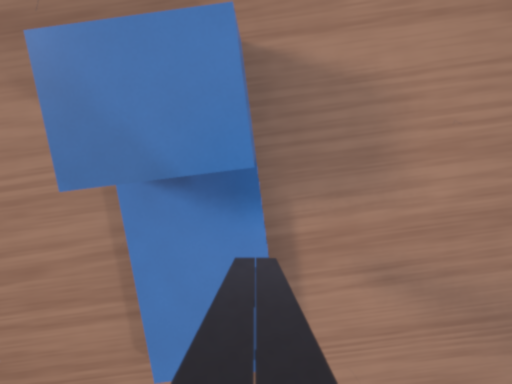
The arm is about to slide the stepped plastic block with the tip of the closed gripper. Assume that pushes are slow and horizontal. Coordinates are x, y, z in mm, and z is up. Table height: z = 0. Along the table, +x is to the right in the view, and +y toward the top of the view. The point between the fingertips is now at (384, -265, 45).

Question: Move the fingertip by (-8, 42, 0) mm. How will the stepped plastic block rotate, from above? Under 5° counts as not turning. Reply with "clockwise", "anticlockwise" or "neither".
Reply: anticlockwise

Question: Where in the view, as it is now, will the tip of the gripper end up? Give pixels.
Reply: (229, 132)

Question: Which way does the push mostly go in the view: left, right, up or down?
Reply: up

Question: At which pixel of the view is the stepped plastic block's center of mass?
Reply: (180, 165)

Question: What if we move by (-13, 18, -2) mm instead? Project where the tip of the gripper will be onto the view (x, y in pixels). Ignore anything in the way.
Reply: (214, 211)

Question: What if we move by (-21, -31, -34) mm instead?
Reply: (203, 309)
